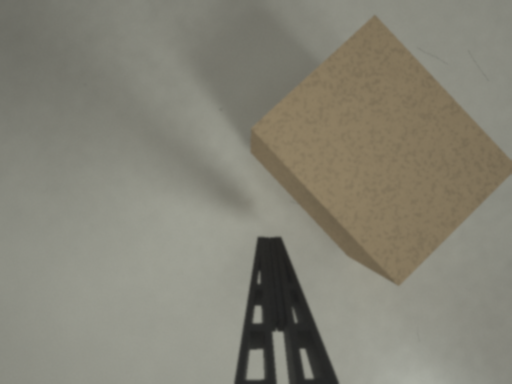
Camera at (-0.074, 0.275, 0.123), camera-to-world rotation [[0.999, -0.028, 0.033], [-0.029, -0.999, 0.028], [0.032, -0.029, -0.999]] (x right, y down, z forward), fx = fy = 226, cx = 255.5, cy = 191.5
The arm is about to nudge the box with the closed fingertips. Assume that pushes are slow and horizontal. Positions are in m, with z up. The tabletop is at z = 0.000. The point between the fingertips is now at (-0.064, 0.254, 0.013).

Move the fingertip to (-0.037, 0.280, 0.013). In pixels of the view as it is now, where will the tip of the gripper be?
(323, 185)

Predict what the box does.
It slides along with almost no turn.

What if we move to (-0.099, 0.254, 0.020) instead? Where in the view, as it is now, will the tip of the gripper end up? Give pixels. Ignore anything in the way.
(194, 247)

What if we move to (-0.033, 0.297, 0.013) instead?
(329, 151)

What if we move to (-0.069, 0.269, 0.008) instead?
(258, 210)

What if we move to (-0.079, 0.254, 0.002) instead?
(239, 238)
